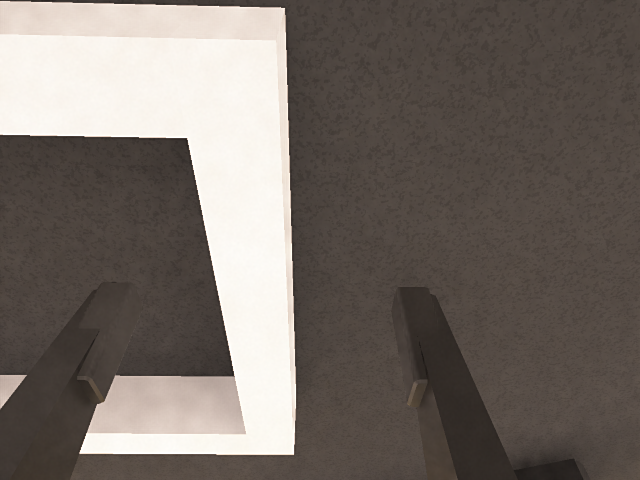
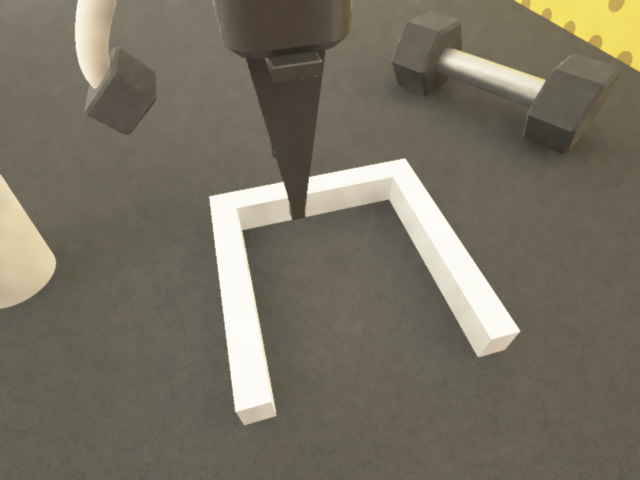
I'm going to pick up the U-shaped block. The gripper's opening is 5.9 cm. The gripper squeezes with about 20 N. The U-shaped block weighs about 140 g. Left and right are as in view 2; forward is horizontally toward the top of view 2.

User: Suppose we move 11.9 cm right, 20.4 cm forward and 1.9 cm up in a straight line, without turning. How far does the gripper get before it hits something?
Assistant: About 21.3 cm
